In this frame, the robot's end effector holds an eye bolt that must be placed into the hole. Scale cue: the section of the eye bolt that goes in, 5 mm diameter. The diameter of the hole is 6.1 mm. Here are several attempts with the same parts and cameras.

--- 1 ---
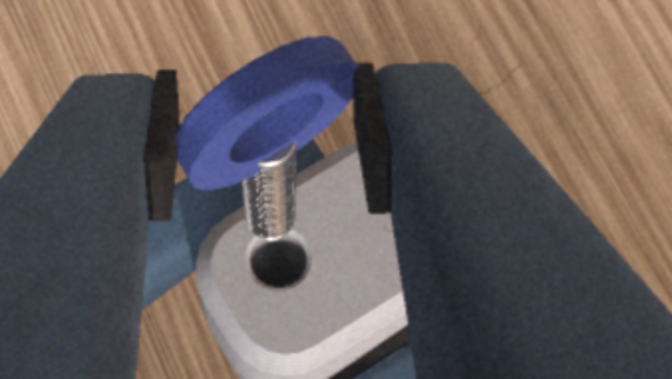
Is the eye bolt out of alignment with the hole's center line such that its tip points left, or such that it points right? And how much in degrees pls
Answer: 0 degrees
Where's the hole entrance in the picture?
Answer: (278, 258)
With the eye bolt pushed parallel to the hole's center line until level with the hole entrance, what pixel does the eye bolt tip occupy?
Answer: (271, 249)

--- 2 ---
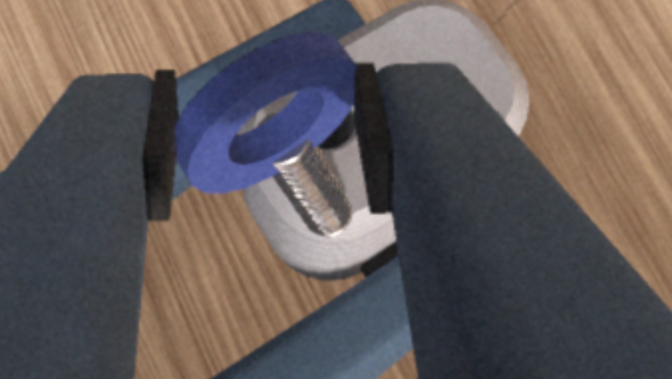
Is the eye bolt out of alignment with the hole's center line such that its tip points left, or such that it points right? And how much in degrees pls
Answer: right, 12 degrees
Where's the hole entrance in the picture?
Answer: (325, 119)
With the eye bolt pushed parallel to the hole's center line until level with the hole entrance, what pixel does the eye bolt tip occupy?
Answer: (327, 215)

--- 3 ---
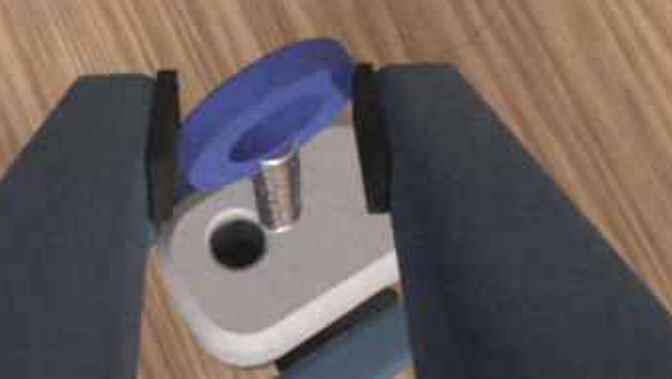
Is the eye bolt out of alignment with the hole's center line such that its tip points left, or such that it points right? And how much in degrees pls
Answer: right, 2 degrees
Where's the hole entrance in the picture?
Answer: (237, 240)
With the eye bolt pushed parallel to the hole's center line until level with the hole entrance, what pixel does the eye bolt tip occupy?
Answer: (278, 236)

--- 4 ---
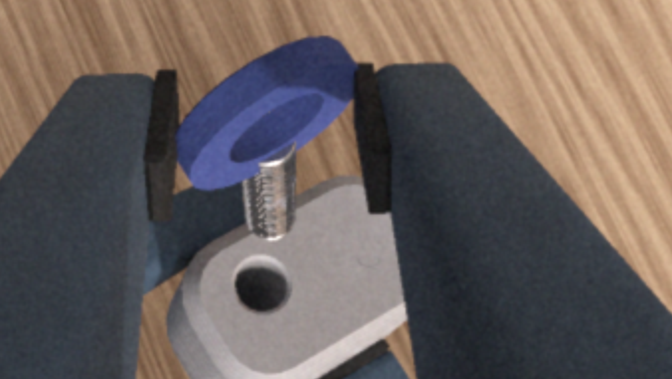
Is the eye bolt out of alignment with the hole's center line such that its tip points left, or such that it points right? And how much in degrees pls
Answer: right, 11 degrees
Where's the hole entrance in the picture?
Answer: (261, 284)
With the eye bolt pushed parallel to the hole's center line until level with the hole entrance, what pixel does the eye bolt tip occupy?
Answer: (232, 277)

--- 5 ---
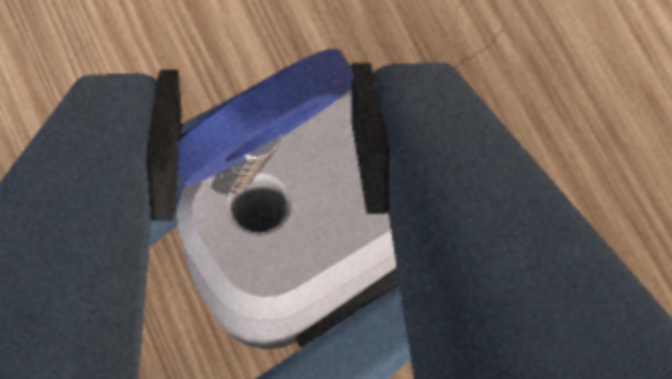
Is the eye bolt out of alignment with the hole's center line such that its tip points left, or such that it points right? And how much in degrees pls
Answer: left, 7 degrees
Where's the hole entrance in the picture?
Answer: (258, 204)
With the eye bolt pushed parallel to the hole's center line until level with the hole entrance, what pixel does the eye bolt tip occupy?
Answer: (232, 207)
